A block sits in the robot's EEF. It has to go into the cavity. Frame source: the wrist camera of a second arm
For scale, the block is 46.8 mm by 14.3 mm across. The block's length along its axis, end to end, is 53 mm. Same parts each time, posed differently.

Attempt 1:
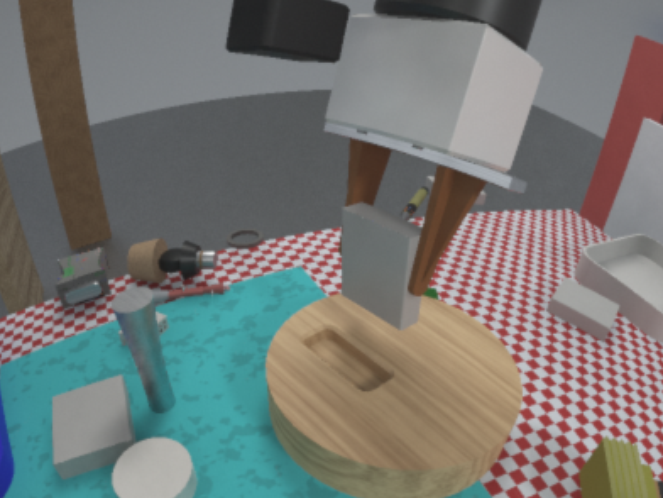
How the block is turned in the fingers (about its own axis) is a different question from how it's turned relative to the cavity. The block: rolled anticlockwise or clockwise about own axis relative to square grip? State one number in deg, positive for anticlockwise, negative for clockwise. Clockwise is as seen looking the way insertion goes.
0.0
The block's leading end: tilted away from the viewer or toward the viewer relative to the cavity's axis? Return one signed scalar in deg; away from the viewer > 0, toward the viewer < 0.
-2.4
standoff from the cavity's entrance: 21.2 mm

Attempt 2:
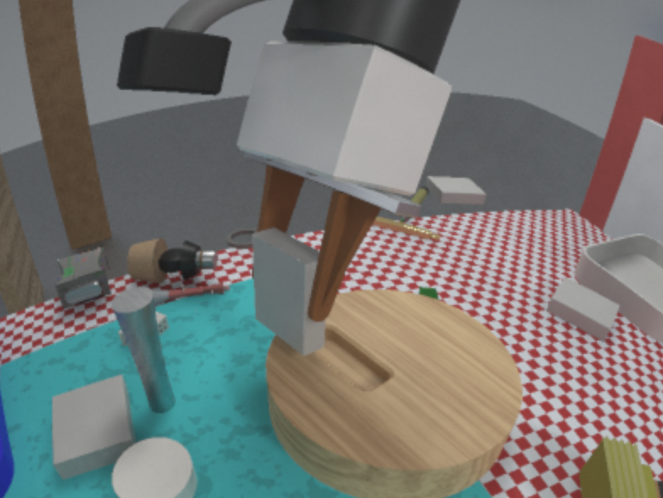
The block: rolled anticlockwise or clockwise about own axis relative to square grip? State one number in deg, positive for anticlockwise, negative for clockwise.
0.0
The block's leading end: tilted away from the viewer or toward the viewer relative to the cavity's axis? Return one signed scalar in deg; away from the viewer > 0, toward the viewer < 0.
-4.9
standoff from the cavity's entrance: 6.6 mm

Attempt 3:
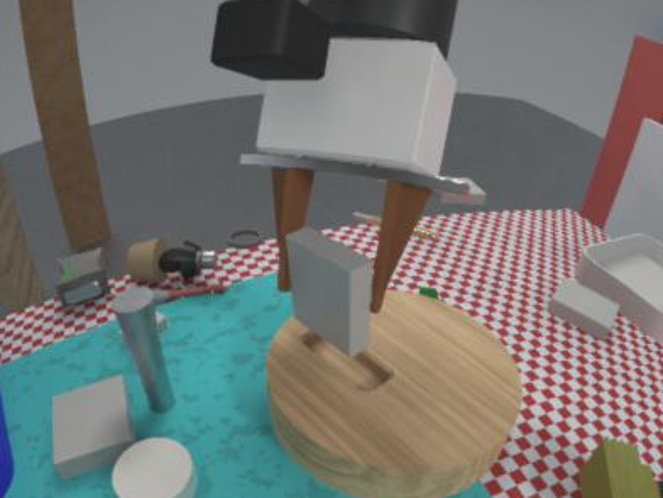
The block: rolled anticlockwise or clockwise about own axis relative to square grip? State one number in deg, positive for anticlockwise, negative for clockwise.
-23.7
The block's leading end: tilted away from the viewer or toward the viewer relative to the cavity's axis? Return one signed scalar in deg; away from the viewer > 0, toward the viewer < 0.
2.2
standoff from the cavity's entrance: 11.1 mm

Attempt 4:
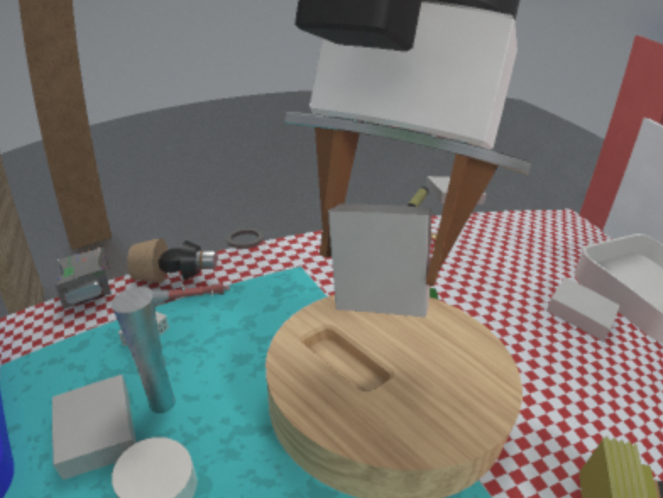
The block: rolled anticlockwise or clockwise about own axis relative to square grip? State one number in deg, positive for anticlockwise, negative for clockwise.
5.7
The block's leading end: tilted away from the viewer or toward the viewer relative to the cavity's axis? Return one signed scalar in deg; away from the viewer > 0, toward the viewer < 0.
-8.6
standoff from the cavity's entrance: 29.9 mm

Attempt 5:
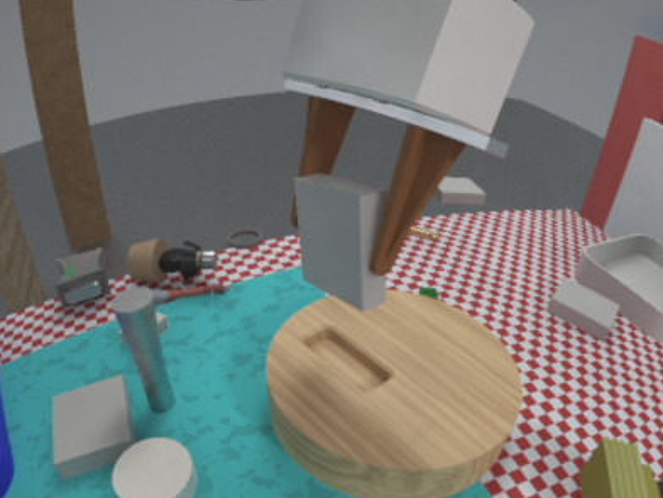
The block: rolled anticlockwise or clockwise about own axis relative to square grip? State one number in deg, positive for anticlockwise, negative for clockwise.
-2.9
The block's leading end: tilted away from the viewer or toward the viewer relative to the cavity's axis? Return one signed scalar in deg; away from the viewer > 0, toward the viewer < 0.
-7.0
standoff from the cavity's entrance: 46.0 mm

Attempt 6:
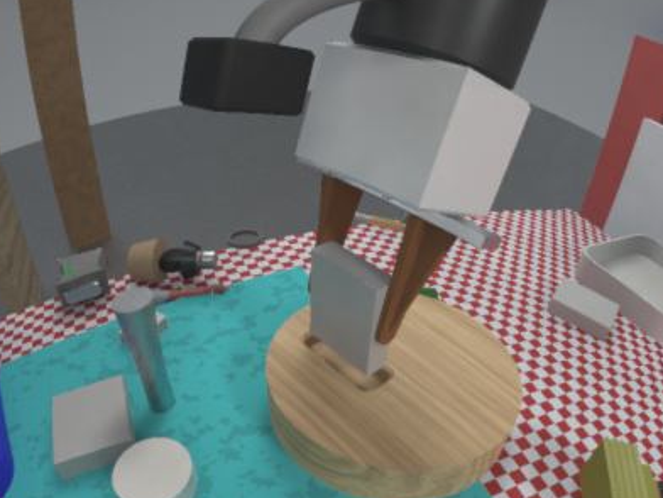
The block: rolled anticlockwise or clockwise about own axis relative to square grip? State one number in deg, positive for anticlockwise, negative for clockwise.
0.0
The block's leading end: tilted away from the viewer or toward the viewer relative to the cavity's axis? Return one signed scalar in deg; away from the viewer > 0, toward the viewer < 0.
0.0
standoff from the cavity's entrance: 5.7 mm

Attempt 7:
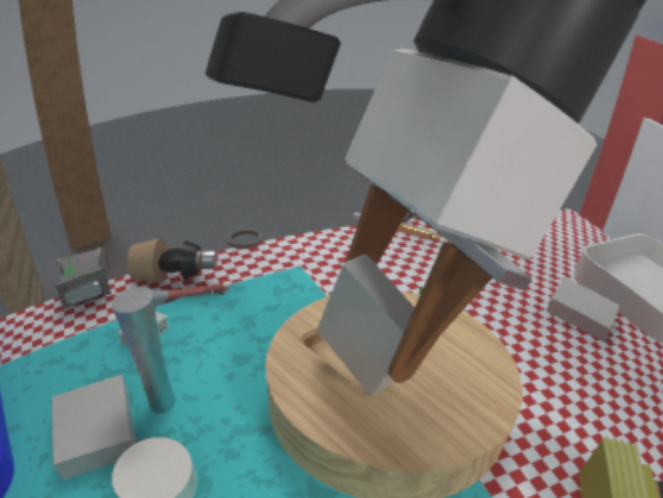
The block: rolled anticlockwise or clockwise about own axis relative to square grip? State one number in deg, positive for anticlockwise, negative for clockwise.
19.2
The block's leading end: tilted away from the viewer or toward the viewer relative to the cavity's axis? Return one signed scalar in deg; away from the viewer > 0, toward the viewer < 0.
15.4
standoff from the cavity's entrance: 9.2 mm

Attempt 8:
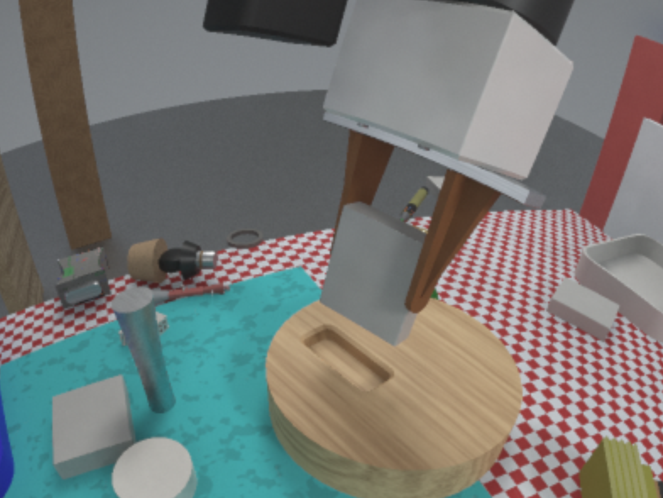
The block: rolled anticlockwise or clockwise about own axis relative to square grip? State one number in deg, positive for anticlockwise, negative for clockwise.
14.2
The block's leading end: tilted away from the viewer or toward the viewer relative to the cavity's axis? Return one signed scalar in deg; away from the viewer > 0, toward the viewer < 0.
-5.6
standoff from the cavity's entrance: 30.5 mm
